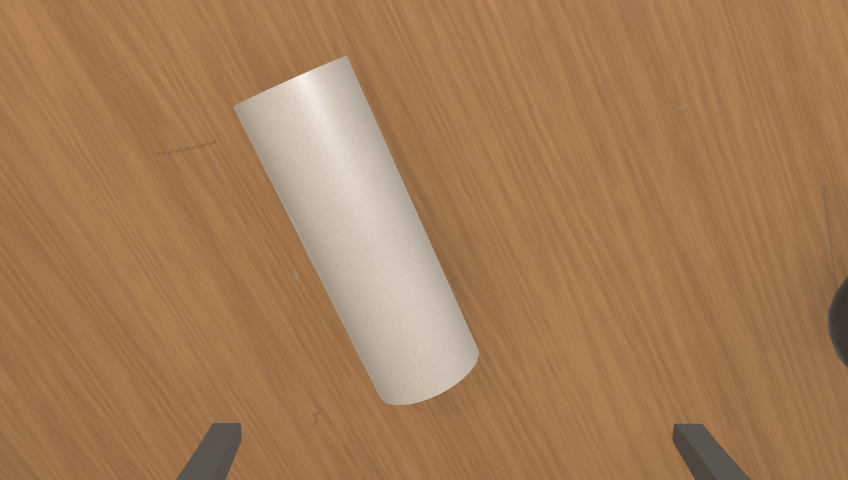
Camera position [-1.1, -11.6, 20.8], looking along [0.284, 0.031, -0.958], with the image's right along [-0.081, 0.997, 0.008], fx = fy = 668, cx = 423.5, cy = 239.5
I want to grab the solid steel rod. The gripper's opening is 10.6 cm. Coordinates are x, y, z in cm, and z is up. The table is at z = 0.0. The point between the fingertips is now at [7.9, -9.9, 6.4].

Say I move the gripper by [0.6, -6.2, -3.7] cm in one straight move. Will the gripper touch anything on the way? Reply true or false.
true

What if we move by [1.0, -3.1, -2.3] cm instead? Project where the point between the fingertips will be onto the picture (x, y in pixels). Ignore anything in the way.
[339, 409]

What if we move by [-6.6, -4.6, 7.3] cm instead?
[142, 252]

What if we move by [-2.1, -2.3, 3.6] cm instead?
[354, 431]

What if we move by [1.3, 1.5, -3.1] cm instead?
[498, 413]
